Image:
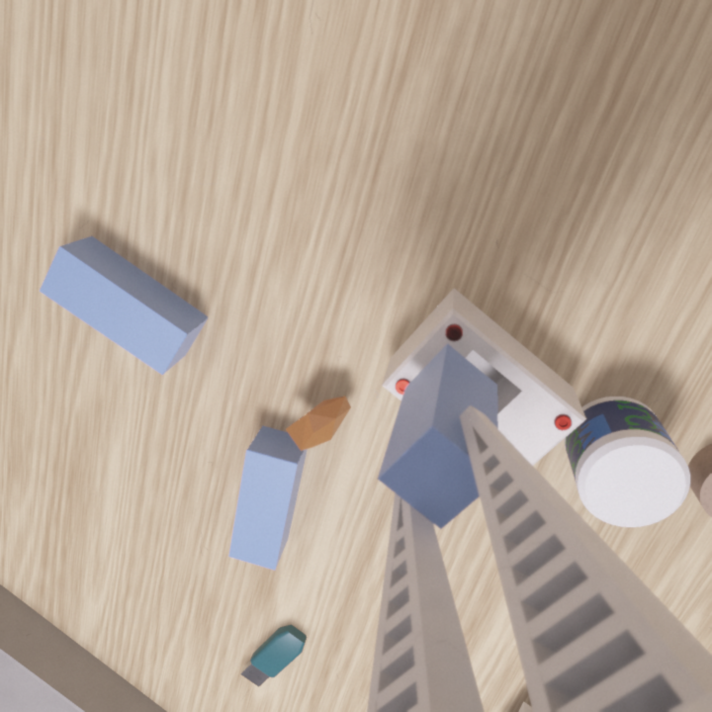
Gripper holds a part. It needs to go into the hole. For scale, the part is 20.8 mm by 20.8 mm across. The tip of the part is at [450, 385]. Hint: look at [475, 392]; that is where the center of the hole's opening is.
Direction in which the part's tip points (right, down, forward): [0.20, -0.38, 0.90]
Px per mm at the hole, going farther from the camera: 2.7
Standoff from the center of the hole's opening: 11 mm
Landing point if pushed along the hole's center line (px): [451, 373]
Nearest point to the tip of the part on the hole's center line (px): [475, 406]
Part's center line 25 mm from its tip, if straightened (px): [448, 421]

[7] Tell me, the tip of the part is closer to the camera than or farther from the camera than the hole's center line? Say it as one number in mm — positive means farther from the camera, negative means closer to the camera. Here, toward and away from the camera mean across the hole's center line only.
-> -7

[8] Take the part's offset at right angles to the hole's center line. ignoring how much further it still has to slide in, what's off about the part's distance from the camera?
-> it's too close

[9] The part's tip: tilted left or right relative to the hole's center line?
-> Right

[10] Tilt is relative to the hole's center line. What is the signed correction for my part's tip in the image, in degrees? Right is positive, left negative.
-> -2°

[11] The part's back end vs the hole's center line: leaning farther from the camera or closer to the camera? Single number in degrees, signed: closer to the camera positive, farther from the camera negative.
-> -1

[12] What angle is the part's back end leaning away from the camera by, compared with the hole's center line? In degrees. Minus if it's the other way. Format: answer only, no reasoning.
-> 1

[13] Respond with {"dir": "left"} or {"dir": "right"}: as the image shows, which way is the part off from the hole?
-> {"dir": "left"}
